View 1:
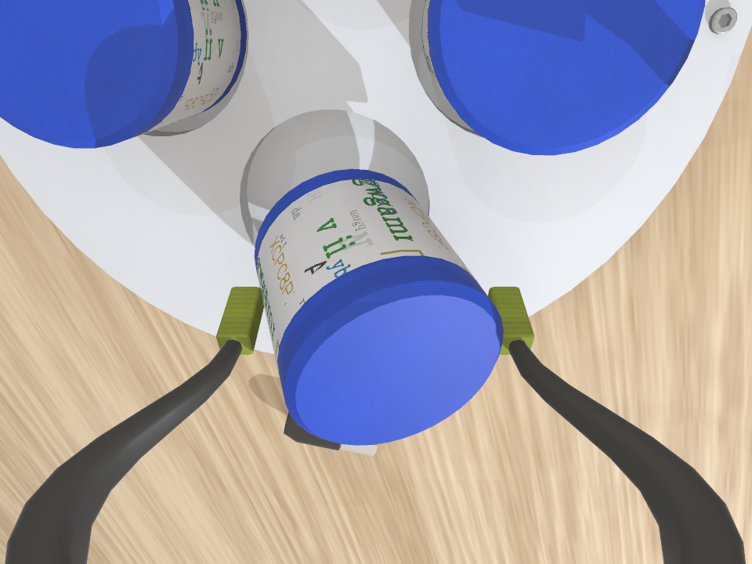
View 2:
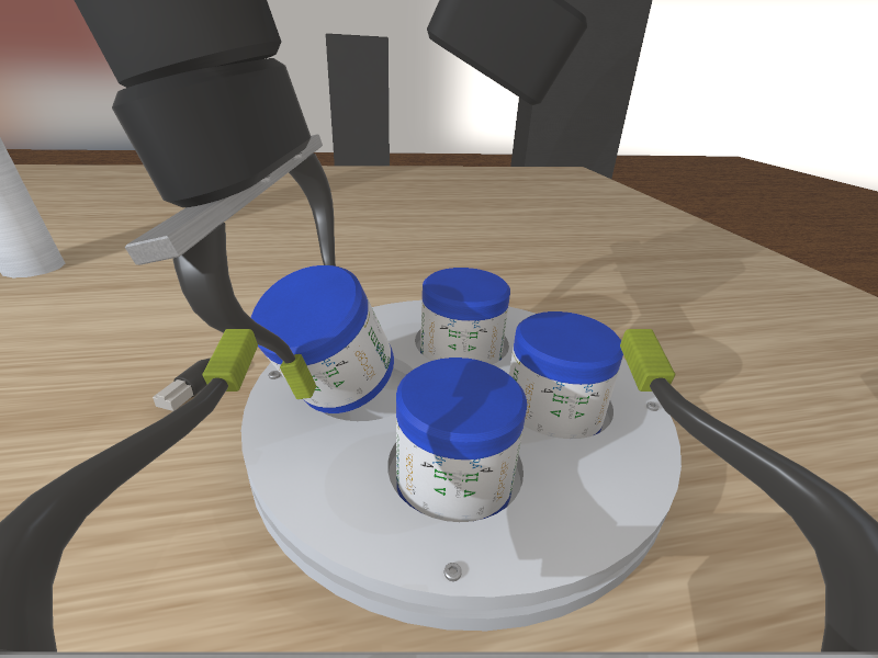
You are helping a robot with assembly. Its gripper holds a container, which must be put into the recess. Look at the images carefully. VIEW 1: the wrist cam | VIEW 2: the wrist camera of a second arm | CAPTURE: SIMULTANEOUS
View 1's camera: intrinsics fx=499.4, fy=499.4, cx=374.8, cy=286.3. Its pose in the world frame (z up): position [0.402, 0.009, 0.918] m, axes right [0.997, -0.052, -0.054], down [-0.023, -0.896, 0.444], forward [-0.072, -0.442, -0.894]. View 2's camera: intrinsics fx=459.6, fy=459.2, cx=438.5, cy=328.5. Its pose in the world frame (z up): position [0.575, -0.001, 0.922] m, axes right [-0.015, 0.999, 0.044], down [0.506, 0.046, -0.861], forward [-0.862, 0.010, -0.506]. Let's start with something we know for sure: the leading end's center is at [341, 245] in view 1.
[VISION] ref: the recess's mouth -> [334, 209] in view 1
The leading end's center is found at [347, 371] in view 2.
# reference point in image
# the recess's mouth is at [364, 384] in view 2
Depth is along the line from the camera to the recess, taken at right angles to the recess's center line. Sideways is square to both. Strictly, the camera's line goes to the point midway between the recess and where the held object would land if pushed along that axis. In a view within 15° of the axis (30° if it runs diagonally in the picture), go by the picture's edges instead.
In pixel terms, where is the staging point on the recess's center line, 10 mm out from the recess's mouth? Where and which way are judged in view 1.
[329, 220]

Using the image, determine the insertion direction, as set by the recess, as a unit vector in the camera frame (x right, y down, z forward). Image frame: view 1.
[0.05, -0.44, 0.89]

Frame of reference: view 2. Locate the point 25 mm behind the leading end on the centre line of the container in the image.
[328, 342]

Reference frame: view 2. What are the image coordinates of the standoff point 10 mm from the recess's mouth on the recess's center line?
[363, 368]

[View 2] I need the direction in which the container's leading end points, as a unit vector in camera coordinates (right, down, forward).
[0.21, 0.62, 0.76]

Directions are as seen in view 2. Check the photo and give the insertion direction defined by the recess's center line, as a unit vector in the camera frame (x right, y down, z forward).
[-0.04, 0.86, 0.51]

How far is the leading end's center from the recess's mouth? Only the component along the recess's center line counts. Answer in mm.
10.0 mm

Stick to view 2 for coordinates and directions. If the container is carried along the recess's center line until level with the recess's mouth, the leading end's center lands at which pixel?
[348, 386]

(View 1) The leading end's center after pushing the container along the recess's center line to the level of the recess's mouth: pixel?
[345, 234]

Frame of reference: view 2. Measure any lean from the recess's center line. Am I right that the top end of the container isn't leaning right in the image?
Yes

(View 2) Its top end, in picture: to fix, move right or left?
right

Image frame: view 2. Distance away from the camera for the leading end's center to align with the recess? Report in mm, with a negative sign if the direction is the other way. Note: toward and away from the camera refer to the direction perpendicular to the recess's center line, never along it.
1.1

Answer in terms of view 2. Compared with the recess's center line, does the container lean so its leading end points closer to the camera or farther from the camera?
Farther

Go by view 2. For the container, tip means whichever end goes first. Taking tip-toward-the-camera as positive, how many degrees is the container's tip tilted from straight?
-17 degrees

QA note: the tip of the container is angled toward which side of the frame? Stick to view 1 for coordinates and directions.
Left

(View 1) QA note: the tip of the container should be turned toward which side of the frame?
Right
